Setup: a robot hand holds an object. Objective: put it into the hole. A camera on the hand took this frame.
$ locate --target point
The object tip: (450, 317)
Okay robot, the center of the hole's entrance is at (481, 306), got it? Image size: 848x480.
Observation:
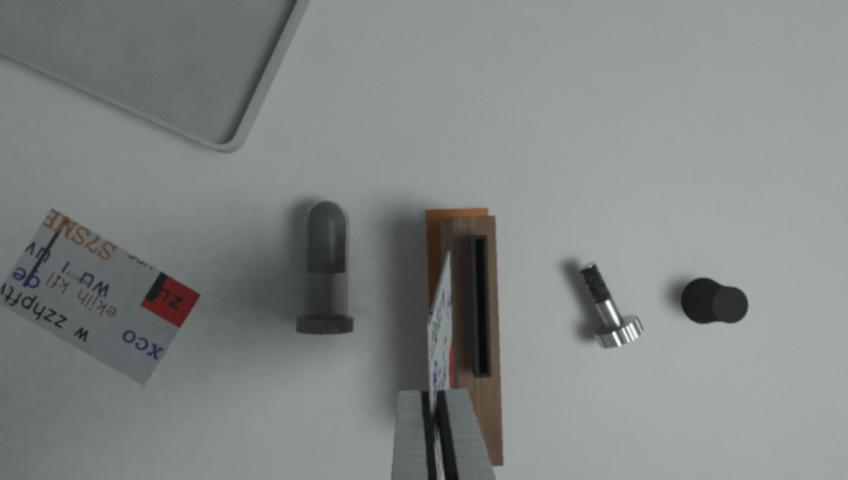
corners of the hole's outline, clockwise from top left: (475, 239), (483, 239), (487, 373), (479, 373)
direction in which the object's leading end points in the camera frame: [0.10, -0.20, 0.98]

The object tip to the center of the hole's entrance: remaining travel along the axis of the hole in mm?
Hard to tell when looking along the axis: roughly 4 to 31 mm. A side view would help.
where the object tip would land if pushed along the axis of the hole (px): (447, 313)
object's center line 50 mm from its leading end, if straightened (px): (469, 334)

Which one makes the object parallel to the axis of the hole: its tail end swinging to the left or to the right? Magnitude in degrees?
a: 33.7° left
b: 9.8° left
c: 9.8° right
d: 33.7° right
c

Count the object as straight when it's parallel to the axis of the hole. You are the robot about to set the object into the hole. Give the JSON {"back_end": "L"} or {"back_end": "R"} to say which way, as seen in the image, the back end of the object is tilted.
{"back_end": "L"}

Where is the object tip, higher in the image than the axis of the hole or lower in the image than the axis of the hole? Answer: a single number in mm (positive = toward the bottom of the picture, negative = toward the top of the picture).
3.1

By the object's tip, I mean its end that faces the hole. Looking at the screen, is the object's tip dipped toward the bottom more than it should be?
No

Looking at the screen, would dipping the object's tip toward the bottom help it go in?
Yes
